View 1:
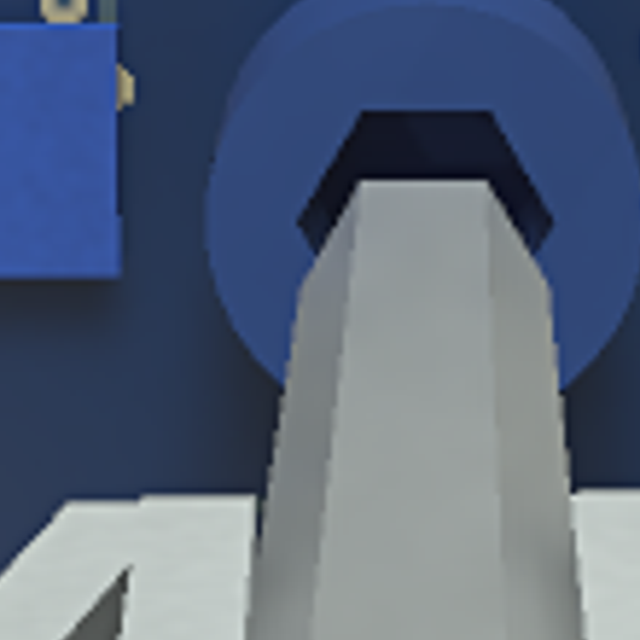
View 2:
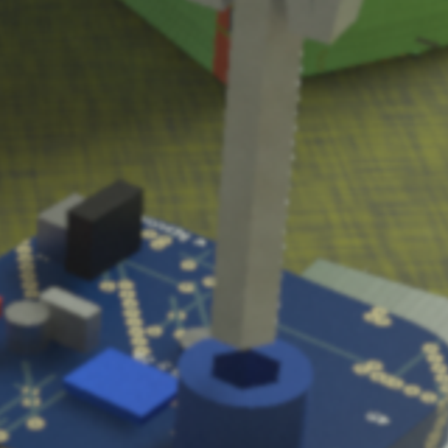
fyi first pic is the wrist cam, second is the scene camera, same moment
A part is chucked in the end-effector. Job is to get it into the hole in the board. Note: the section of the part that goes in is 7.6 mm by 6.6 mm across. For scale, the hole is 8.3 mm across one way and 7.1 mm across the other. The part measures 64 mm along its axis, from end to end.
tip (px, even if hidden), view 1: (424, 282)
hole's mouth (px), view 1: (425, 222)
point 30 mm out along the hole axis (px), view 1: (436, 456)
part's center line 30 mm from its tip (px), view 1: (417, 528)
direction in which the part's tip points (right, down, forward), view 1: [0.04, -0.23, 0.97]
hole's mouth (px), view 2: (245, 368)
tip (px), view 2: (243, 333)
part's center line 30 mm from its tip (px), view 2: (265, 57)
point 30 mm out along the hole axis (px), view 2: (269, 102)
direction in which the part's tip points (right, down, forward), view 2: [0.00, 0.78, 0.63]
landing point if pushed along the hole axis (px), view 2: (239, 372)
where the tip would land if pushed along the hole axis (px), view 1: (423, 251)
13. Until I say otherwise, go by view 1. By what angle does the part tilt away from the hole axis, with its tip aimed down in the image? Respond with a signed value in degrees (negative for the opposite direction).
1
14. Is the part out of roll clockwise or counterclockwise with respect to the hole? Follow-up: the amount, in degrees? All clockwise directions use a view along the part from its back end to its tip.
counterclockwise, 1°
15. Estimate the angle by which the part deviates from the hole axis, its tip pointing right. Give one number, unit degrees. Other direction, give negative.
1
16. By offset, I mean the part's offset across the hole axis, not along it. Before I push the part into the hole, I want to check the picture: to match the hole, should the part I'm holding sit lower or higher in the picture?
higher
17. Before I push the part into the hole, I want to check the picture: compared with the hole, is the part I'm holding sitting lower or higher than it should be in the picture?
lower
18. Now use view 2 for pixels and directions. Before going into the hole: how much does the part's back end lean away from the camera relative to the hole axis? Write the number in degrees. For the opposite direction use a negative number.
1
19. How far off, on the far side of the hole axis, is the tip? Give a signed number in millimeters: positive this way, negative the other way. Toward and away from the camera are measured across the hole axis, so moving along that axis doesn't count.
-0.8
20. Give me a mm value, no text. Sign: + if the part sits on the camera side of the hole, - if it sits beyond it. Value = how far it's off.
0.8
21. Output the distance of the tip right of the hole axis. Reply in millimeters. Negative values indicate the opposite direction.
-0.6
